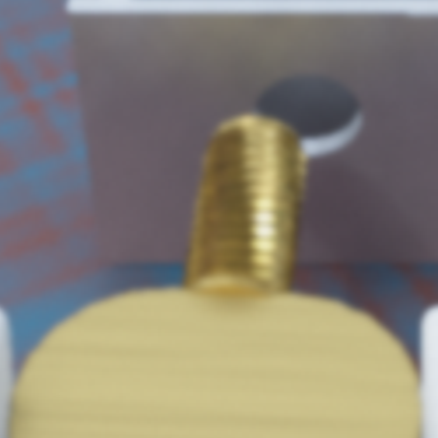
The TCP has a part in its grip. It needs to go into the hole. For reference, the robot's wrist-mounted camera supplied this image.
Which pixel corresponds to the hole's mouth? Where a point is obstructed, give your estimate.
(308, 115)

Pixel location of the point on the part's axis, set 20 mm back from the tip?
(234, 311)

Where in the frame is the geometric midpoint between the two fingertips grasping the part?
(218, 400)

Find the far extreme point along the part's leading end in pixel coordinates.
(255, 186)

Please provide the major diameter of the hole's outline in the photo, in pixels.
107 px

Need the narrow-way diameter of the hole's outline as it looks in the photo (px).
79 px

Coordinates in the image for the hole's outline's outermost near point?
(310, 74)

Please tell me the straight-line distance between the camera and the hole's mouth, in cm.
15.8 cm

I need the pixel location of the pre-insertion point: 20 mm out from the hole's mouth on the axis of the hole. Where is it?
(304, 263)

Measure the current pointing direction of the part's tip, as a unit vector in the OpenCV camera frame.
[0.05, -0.60, 0.80]

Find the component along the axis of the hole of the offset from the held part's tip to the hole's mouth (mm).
6.7 mm

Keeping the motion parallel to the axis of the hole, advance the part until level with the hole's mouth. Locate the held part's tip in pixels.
(259, 105)

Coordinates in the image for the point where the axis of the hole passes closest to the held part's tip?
(306, 161)

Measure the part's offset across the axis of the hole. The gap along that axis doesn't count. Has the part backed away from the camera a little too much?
No

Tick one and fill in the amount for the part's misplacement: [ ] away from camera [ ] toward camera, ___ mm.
Toward camera, 1.0 mm

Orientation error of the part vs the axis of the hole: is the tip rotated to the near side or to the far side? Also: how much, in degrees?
0 deg

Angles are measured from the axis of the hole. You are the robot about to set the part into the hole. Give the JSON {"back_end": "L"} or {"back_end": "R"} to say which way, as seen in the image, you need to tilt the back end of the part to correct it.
{"back_end": "R"}

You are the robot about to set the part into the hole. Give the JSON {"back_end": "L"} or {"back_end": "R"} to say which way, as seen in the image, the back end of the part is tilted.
{"back_end": "L"}
